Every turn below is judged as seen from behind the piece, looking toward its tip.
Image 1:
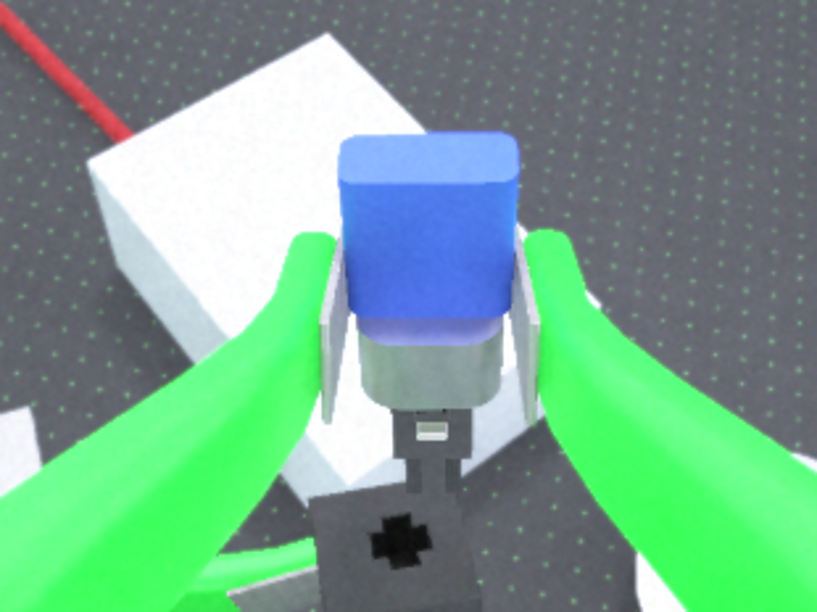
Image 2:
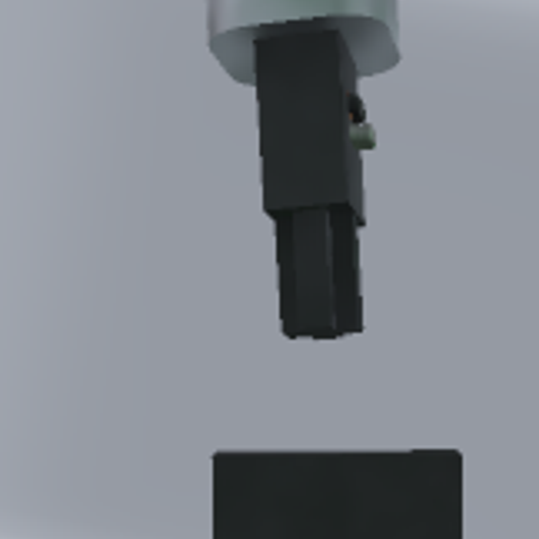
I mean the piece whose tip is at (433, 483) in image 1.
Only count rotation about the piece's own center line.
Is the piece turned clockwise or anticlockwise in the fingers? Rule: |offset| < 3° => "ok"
ok

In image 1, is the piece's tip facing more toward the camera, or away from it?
Away
